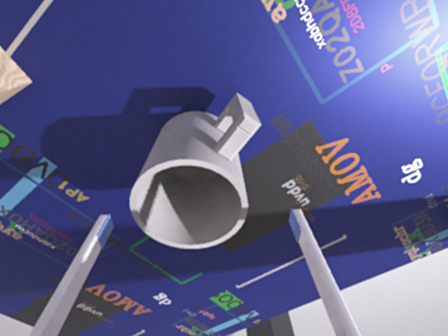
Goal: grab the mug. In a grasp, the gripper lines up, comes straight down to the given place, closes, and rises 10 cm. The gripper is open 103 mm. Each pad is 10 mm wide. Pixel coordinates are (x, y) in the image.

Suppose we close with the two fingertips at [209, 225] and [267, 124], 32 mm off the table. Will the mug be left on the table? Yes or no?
Yes
